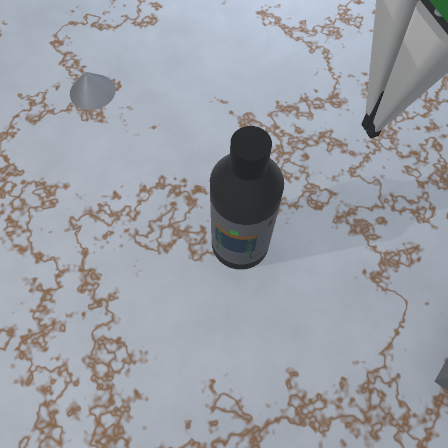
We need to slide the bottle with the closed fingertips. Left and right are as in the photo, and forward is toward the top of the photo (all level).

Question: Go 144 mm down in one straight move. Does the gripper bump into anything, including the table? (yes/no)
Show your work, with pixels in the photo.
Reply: Path of the gripper's tip: (369, 130) to (326, 219)
Height above the table: 165 mm to 21 mm
Nothing is in the way.
Answer: no
